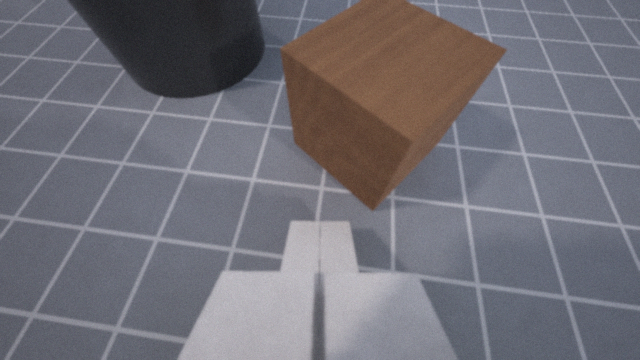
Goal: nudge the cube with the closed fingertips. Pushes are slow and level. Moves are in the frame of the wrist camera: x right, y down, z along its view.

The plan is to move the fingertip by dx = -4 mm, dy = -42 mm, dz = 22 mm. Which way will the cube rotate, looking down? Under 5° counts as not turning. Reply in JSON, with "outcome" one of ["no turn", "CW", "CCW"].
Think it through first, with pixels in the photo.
The push goes from (319, 238) to (311, 128).
In the photo, it goes mostly up.
The center of mass is at (376, 107). Projected to the push's height, it's at (368, 134).
The push's line passes left of the center of mass.
Pushing up, left of the center of mass, turns it clockwise.
Answer: {"outcome": "CW"}

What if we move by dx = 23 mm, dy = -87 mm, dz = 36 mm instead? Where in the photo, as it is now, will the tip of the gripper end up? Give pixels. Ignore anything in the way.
(366, 43)
